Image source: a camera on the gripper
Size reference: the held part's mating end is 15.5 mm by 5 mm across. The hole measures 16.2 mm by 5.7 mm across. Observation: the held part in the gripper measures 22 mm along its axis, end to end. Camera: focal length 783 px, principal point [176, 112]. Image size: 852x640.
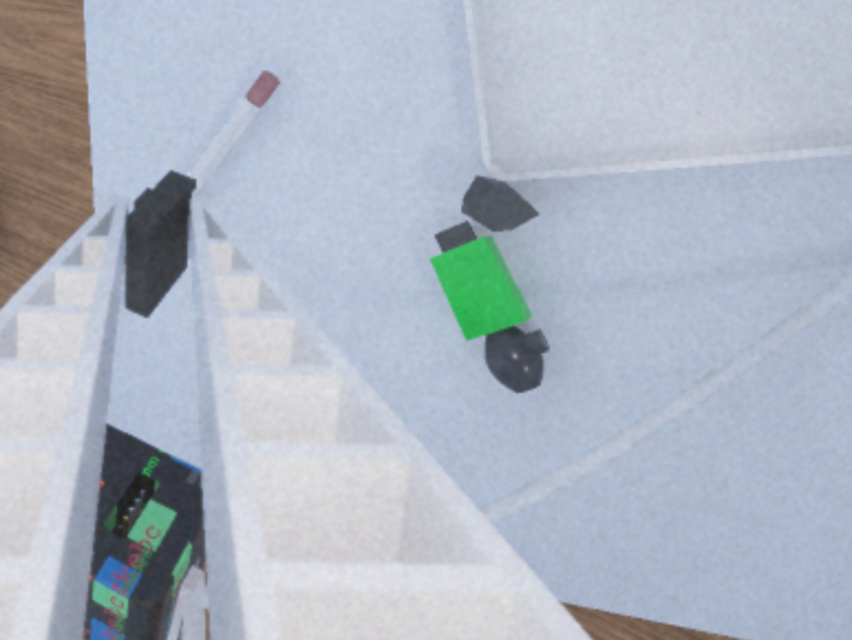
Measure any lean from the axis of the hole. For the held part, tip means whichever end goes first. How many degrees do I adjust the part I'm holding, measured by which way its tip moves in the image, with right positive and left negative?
-3°
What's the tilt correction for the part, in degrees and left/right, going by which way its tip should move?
3° left
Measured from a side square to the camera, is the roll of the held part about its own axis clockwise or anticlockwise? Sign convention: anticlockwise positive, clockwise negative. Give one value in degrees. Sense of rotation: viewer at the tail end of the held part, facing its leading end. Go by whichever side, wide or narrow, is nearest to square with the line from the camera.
-29
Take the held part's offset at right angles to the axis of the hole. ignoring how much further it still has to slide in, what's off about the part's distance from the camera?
it's too far
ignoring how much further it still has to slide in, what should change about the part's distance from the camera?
make it closer
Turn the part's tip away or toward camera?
toward
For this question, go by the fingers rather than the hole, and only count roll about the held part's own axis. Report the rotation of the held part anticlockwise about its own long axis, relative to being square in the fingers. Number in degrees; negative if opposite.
-29
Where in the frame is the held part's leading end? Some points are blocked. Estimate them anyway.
[157, 287]
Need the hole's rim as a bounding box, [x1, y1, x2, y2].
[101, 471, 160, 540]
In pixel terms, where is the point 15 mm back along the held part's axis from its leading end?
[159, 228]
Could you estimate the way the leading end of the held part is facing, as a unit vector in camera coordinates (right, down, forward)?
[-0.03, 0.83, 0.56]
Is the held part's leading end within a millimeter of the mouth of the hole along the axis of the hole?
no
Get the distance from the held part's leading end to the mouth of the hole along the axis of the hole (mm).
59.1
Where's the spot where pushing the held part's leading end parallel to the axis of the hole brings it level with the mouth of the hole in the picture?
[135, 497]
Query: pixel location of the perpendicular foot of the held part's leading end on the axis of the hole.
[153, 293]
